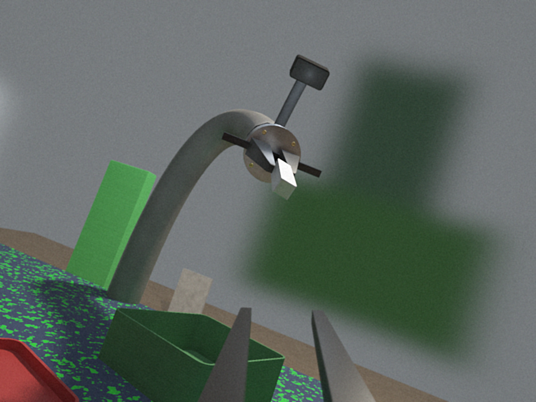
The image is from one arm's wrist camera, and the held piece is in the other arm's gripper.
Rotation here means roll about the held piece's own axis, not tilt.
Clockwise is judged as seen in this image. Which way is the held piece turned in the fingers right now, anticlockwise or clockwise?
clockwise

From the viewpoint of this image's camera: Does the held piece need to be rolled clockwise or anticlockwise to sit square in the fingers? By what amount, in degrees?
anticlockwise, 9.9°

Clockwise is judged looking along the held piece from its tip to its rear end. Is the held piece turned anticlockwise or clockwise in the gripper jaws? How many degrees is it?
clockwise, 9.9°

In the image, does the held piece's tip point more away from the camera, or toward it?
toward

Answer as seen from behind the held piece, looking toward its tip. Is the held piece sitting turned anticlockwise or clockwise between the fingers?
anticlockwise
